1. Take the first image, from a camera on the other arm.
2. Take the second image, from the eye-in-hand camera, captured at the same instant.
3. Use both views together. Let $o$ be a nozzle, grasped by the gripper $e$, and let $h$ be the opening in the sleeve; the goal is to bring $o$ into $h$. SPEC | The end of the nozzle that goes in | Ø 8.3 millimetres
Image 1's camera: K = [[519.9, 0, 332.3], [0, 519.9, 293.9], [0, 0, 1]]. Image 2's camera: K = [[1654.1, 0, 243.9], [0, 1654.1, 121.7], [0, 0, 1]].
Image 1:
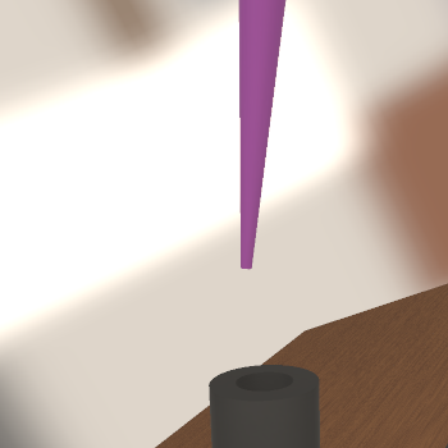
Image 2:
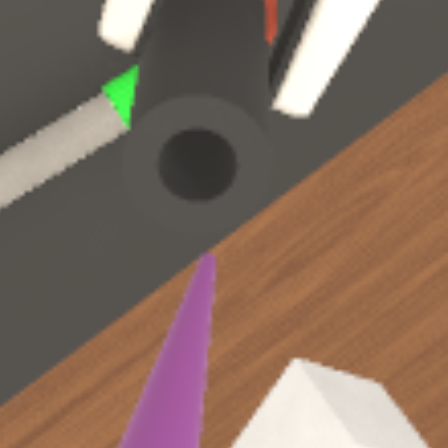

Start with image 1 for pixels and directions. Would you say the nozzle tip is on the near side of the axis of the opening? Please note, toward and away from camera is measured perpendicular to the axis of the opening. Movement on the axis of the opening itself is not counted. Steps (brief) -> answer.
Image 1: tip at x=246, y=268, opening at x=264, y=381
Image 2: tip at x=208, y=260, opening at x=197, y=165
Let g be the gap along the axis, d the offset away from image 1's camera, and s the offset to the right in image 1
s ≈ -2.3 mm
In image 1 it looks 16.9 mm out along the axis: 0.95 g + 0.32 d = 16.9
In image 2 it looks 9.5 mm out along the axis: 0.39 g + 0.91 d - 0.16 s = 9.5
Solving: g = 16.8 mm, d = 2.8 mm
Final answer: no
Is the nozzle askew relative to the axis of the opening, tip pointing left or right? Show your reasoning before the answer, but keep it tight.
Tip at x=246, y=268
30 mm back along its center line: x=258, y=58
If it were straight, that would be at x=239, y=57
The difference has a component of 19.6 px right
At about 7.16 px/mm, that's 19.6 / 7.16 = 2.7 mm
Its rear end leans asin(2.7 / 30) = 5° that way, so its tip points left
Final answer: left
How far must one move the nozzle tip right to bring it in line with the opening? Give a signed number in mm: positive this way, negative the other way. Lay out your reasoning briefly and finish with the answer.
Tip at x=246, y=268, opening at x=264, y=381
Gap along the axis ≈ 16.9 mm
Pushed straight in, it lands at x=249, y=376
Its miss has a component of 14.9 px left
Scale that way ≈ 6.57 px/mm
Offset = 14.9 / 6.57 = 2.3 mm
Final answer: 2.3
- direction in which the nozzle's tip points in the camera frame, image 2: [0.09, -0.34, 0.94]
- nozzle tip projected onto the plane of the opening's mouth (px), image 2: x=211, y=192
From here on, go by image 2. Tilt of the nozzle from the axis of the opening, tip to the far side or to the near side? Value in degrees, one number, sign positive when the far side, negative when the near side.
1
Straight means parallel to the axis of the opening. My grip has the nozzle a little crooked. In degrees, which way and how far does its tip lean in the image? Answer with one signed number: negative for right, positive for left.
-5°
